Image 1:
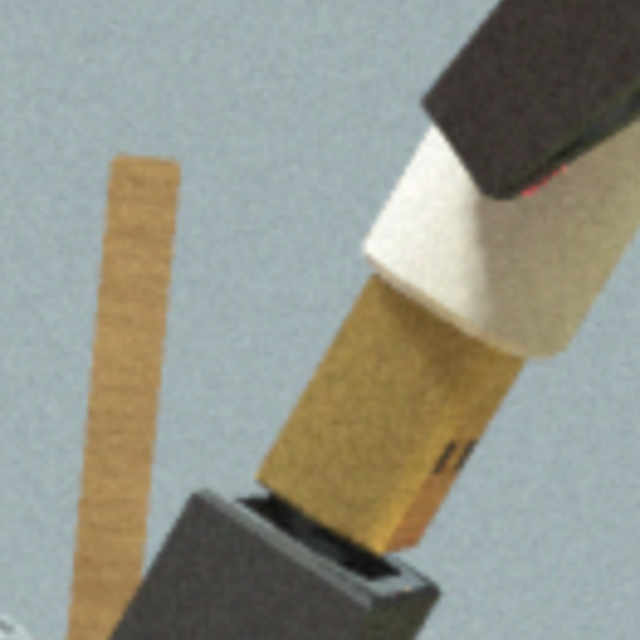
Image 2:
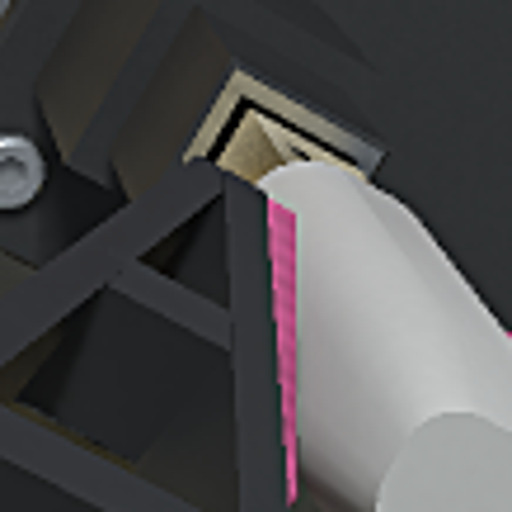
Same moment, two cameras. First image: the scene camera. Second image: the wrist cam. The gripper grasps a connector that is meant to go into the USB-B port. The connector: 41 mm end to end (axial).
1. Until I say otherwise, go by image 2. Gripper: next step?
It's lined up and straight, so guide it straight in.
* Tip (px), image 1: [337, 516]
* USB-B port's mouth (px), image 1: [323, 537]
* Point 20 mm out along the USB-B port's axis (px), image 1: [530, 185]
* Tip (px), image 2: [273, 192]
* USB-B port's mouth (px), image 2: [267, 184]
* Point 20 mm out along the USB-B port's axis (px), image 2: [345, 307]
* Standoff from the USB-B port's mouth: 1.3 mm
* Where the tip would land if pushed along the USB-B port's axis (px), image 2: [268, 185]
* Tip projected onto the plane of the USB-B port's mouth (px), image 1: [324, 537]
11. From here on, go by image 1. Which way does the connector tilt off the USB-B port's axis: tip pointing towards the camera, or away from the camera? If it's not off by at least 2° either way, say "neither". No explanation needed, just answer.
neither
